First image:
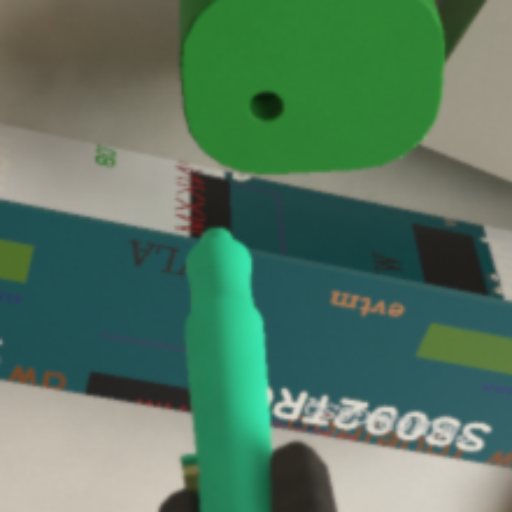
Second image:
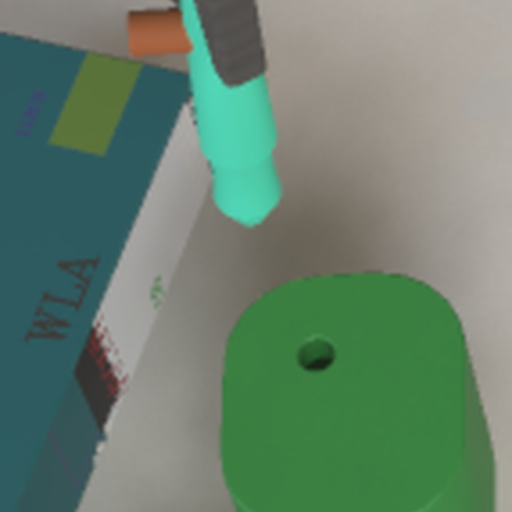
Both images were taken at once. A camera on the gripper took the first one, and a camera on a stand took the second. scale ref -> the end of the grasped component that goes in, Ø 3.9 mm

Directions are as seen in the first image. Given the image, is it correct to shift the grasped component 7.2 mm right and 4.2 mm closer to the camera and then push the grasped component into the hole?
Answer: Not yet. Tilt the grasped component's tail end 5 degrees farther from the camera, pivoting on its tip. Then make that move, and guide it straight in.
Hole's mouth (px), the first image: x=265, y=107
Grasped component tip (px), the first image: x=216, y=240
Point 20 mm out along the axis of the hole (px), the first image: x=273, y=196
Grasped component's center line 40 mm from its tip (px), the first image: x=235, y=466
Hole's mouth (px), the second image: x=316, y=354
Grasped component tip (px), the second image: x=250, y=211
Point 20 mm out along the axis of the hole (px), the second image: x=289, y=274
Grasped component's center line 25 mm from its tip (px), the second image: x=232, y=104
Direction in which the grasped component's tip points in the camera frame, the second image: [-0.05, 0.48, 0.87]
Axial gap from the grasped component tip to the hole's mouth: 22.5 mm
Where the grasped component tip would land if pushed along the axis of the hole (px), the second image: x=281, y=303
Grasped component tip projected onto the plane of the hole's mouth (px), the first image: x=213, y=137
